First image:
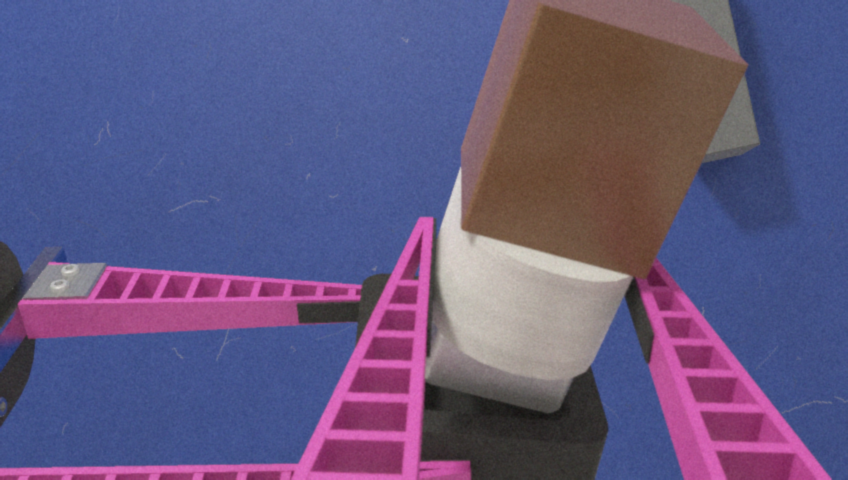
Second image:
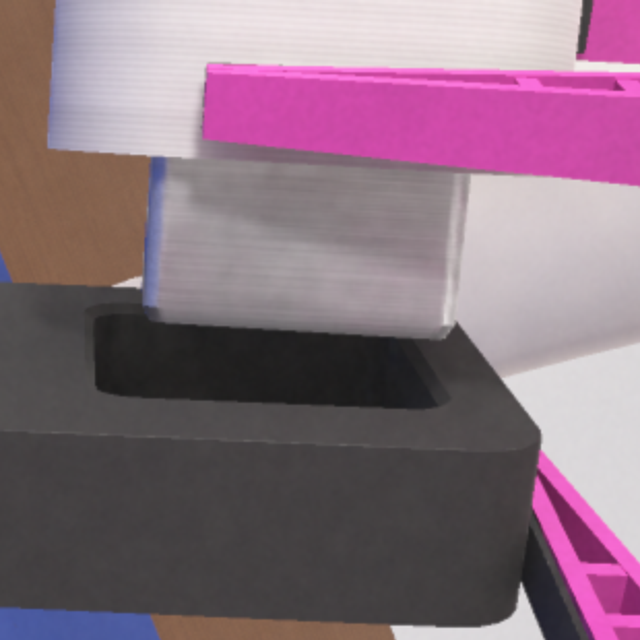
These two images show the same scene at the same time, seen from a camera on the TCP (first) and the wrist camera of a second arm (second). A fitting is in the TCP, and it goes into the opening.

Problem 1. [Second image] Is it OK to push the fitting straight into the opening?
No. Tilt the fitting's back end 9 deg nearer to the camera, pivoting on its tip. Twist it 3 deg anticlockwise, as seen from its back end. Move the fitting 2.8 mm to the left. Then push it straight in.
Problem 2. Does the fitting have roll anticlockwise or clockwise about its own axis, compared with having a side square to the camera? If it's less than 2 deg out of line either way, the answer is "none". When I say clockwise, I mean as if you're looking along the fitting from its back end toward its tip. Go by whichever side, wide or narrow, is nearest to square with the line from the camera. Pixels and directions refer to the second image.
anticlockwise
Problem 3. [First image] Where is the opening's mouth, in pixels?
(483, 363)
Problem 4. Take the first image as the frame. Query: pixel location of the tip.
(486, 356)
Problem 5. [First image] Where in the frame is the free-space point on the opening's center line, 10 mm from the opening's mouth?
(490, 325)
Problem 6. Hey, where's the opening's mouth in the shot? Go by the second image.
(254, 351)
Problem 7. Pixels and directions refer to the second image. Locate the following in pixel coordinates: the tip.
(285, 315)
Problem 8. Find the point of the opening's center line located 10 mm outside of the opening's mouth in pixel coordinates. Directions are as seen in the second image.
(263, 254)
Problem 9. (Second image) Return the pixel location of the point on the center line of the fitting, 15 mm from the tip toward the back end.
(298, 164)
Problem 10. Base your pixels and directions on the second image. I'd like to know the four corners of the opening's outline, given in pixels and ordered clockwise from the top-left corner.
(92, 303), (388, 316), (447, 407), (96, 392)
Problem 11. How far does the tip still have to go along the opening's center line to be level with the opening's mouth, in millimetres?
3.8 mm
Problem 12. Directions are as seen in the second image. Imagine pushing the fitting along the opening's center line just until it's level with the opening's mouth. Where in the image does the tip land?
(282, 352)
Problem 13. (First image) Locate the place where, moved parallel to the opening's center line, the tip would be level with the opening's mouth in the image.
(484, 370)
